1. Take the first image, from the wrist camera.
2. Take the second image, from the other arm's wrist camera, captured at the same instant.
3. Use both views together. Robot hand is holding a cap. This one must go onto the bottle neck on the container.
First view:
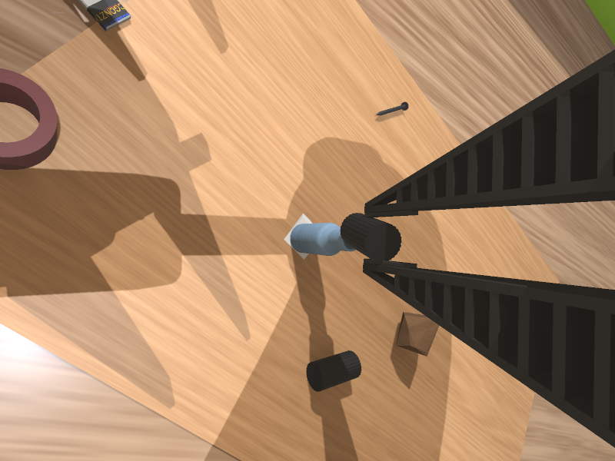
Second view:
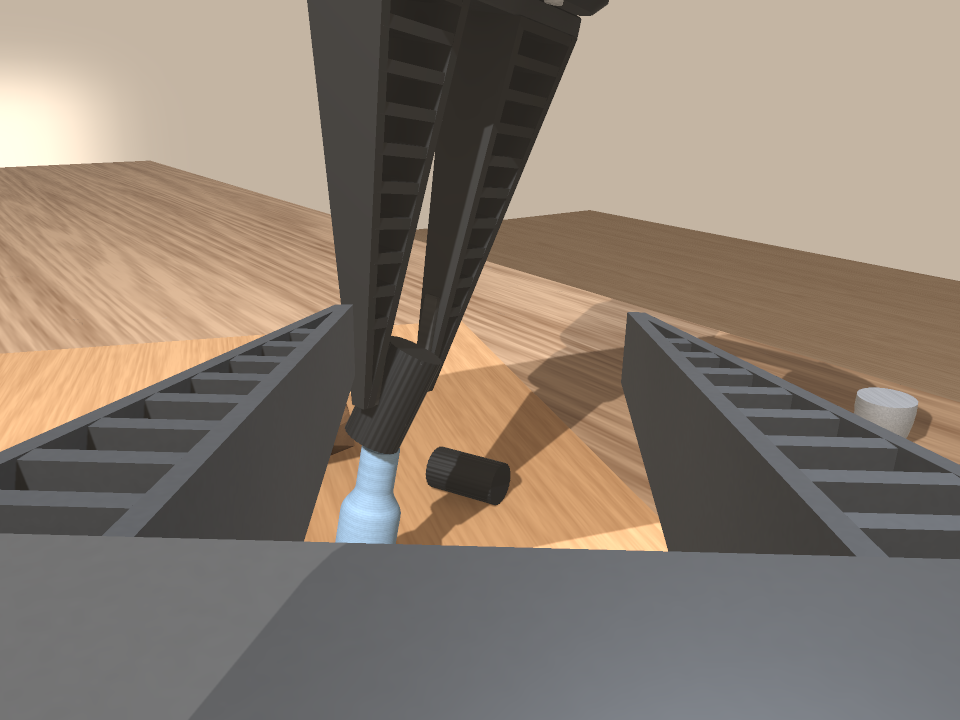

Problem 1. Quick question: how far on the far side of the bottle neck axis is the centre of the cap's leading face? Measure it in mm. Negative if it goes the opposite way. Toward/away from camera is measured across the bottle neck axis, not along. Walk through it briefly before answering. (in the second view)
The second view: leading end at (371, 438), bottle neck at (381, 446)
The first view: leading end at (356, 229), bottle neck at (351, 240)
Let g be the gap along the axis, d the offset away from the second view's camera, and s the offset to the right in the second view
s ≈ -3.2 mm
In the second view it looks 1.9 mm out along the axis: 0.92 g + 0.4 d = 1.9
In the first view it looks -5.3 mm across the axis (down is positive): 0.78 d + 0.62 s = -5.3
Solving: g = 3.9 mm, d = -4.3 mm
Answer: -4.3
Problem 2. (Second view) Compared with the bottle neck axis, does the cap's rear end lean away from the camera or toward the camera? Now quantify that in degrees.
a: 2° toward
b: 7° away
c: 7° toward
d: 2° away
d
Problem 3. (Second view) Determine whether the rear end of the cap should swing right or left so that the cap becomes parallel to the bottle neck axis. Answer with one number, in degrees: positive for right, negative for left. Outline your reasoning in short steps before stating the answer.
Leading end at (371, 438)
20 mm back along its center line: (400, 379)
If it were straight, that would be at (381, 374)
The difference has a component of 19.6 px right
At about 3.52 px/mm, that's 19.6 / 3.52 = 5.6 mm
Its rear end leans asin(5.6 / 20) = 16° that way, so its leading end points left
Answer: -16
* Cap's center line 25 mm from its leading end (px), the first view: (378, 240)
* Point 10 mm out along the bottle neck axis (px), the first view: (363, 240)
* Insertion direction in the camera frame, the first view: [-0.46, 0.00, 0.89]
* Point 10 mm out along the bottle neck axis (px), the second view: (386, 415)
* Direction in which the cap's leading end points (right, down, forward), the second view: [-0.45, 0.87, 0.21]
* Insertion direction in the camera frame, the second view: [-0.18, 0.94, 0.28]
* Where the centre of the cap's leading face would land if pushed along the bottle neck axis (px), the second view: (369, 450)
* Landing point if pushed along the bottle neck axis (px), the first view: (351, 229)
